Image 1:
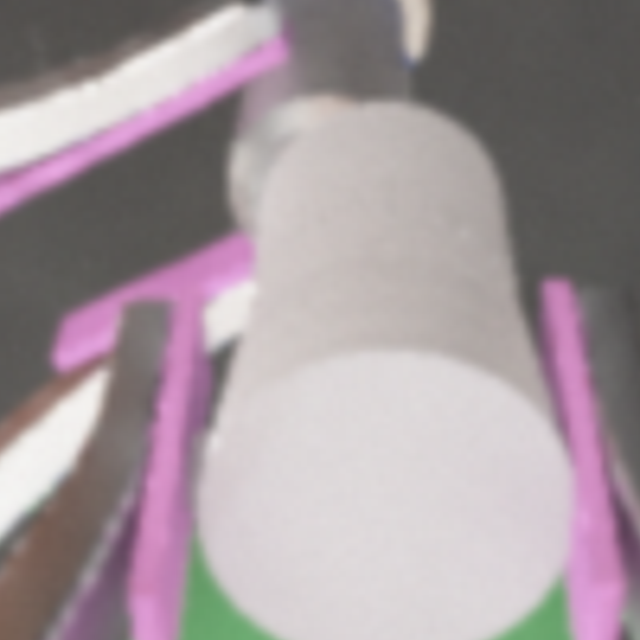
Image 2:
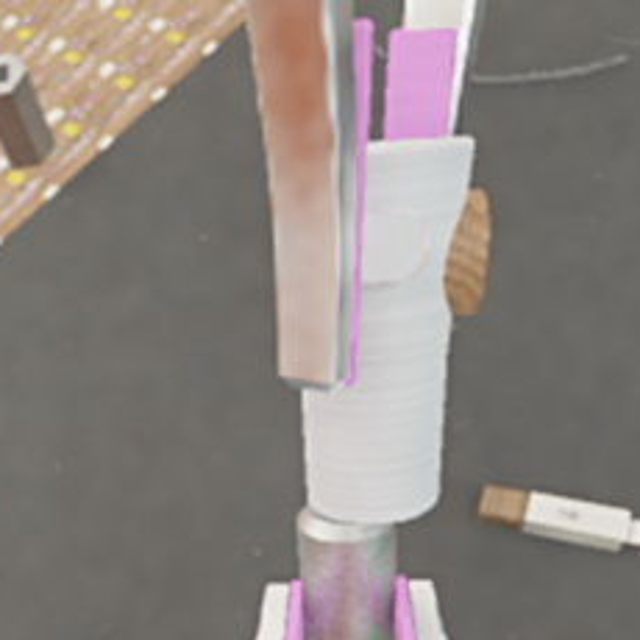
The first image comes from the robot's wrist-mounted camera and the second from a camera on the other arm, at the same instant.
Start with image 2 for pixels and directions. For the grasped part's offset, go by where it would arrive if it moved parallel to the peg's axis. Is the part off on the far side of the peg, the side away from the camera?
Yes
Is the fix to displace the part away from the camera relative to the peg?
No
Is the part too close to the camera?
No.
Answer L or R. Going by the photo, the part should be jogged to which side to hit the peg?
L
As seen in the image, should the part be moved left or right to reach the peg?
Left
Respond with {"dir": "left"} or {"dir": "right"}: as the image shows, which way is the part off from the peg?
{"dir": "right"}
